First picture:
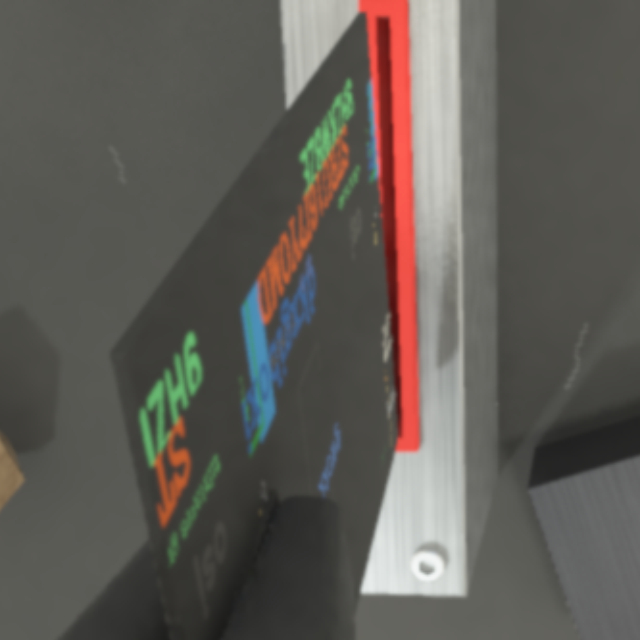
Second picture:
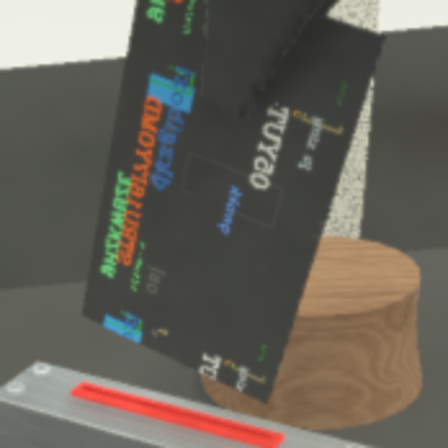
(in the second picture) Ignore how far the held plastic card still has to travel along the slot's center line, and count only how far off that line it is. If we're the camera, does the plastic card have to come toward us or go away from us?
toward us
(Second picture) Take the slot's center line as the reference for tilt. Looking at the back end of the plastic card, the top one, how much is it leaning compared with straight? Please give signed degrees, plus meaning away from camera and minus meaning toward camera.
-6°
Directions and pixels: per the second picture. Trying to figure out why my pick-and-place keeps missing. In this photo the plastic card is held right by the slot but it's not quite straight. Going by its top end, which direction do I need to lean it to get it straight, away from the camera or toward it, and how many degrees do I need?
Away from the camera, 6°
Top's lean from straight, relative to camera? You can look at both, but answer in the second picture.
6° toward the camera.
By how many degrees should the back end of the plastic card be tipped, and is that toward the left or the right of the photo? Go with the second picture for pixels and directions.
12°, toward the left.
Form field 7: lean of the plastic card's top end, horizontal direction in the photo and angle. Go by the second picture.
Right, 12°
